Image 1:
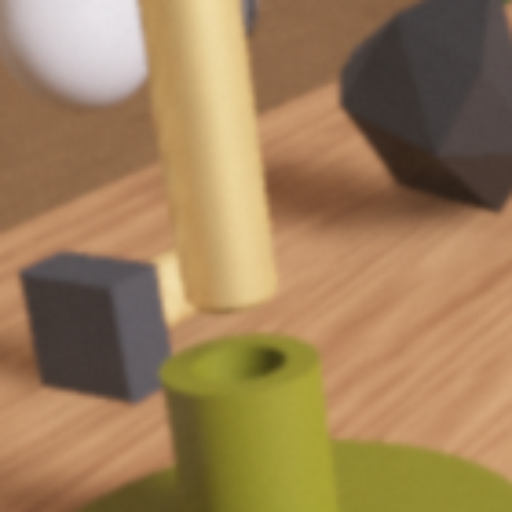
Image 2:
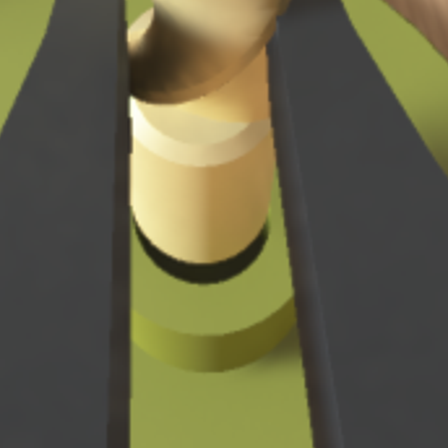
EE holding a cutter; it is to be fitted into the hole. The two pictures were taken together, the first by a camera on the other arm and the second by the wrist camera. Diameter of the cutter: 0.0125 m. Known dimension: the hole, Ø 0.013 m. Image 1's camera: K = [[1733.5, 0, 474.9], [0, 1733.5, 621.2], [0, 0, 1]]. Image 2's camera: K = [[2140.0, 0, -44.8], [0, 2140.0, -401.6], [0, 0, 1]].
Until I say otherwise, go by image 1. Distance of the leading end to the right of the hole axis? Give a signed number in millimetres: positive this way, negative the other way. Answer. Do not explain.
0
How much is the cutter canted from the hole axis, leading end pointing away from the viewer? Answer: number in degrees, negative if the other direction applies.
0
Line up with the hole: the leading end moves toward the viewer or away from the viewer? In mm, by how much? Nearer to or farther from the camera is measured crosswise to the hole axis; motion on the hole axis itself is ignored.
0 mm
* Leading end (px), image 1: [230, 300]
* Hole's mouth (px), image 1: [239, 363]
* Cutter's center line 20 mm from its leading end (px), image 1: [209, 151]
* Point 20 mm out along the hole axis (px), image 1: [219, 220]
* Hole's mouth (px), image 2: [201, 213]
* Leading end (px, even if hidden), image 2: [200, 193]
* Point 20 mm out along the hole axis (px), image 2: [199, 169]
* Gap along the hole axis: 9 mm
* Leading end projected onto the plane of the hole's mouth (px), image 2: [200, 212]
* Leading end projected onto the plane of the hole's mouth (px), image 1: [239, 363]
